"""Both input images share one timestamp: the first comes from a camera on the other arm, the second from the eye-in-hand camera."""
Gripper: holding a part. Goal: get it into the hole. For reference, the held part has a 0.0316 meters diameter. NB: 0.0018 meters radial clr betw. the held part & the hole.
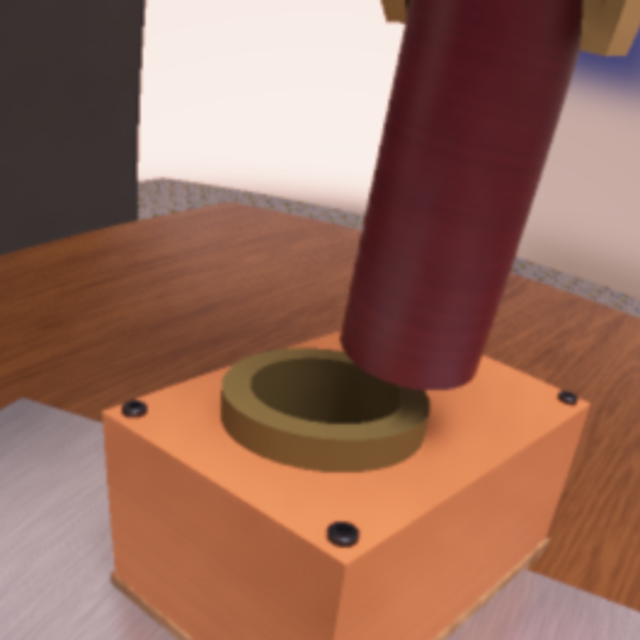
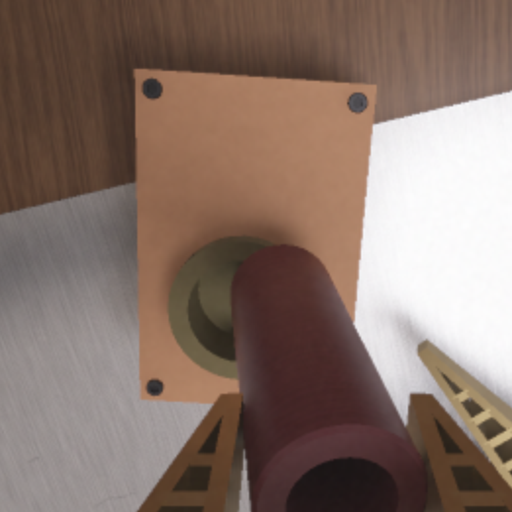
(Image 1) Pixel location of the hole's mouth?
(326, 388)
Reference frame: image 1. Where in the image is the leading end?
(409, 349)
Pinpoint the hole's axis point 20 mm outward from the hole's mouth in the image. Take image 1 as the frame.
(336, 306)
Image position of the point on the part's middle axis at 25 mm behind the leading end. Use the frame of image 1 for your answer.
(436, 250)
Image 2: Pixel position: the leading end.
(281, 293)
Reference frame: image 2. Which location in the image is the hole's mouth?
(240, 312)
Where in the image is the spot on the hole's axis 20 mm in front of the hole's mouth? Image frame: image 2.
(234, 333)
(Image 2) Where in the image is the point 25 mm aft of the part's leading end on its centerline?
(291, 327)
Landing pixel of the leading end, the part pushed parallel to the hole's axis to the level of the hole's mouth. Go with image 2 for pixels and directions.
(282, 283)
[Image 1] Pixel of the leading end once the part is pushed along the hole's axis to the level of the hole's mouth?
(401, 397)
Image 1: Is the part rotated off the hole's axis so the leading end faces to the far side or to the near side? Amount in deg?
8 degrees to the far side
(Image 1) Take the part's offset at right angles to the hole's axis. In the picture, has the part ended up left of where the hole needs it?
No
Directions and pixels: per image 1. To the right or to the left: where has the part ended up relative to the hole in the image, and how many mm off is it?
To the right, 17 mm
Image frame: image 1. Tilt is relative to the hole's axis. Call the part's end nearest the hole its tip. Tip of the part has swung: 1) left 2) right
1
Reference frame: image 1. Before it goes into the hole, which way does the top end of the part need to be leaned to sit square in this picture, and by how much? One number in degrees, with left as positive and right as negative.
4°
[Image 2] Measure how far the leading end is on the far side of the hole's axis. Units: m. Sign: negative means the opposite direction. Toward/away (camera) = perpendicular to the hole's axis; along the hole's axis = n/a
-0.013
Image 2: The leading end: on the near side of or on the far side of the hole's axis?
Near side
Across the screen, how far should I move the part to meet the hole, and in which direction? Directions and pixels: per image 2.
12 mm to the left
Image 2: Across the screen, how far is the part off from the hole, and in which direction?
12 mm to the right
